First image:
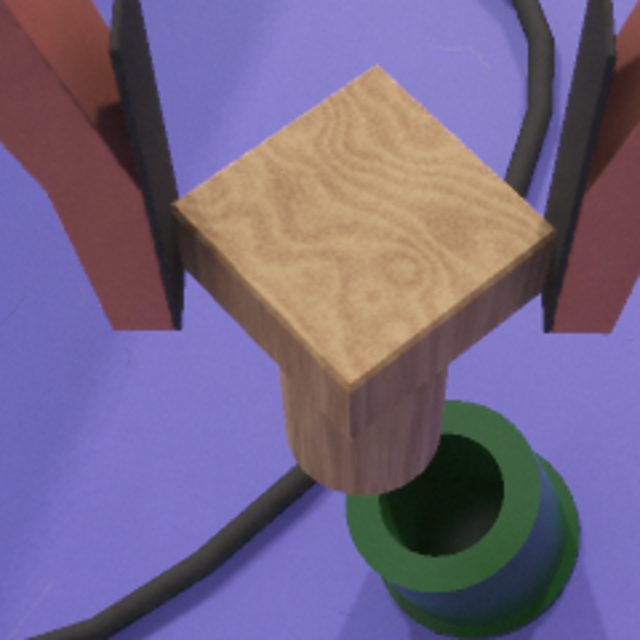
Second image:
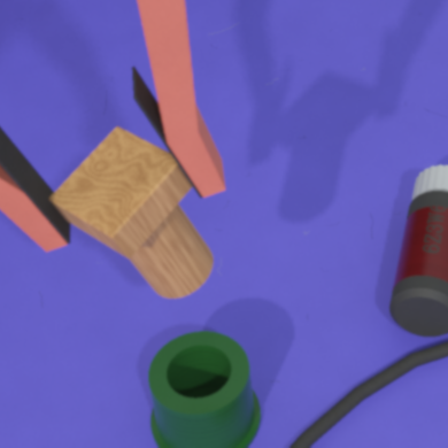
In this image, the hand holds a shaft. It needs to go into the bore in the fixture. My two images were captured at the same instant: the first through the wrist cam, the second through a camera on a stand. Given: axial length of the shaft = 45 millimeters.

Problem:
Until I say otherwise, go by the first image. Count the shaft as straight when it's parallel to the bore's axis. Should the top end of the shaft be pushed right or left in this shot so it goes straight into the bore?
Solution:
Left.

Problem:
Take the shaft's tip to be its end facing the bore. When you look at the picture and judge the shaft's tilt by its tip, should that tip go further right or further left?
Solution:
The tip should go further right.

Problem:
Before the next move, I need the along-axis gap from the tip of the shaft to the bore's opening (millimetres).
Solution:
39 mm

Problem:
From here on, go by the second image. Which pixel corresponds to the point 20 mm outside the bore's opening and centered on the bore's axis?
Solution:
(192, 328)

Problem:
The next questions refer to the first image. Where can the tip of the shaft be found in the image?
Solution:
(363, 431)

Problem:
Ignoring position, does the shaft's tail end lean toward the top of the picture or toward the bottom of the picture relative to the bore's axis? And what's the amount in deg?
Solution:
Up, 6°

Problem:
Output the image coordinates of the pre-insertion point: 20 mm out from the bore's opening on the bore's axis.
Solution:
(403, 449)

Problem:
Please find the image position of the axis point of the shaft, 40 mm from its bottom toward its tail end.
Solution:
(363, 245)

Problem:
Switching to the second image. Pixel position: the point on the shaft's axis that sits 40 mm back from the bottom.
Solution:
(122, 189)

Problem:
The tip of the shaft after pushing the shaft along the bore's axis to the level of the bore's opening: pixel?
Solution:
(197, 359)

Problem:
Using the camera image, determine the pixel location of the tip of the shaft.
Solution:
(184, 272)

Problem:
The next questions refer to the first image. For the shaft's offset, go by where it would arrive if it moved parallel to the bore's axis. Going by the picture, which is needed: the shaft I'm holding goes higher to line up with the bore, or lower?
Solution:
higher

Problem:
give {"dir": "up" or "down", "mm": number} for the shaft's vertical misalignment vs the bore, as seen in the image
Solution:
{"dir": "down", "mm": 4}

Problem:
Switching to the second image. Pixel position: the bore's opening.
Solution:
(198, 371)

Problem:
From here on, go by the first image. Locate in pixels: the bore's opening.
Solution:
(440, 494)

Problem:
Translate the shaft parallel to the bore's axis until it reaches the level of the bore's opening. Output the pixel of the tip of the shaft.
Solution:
(442, 522)
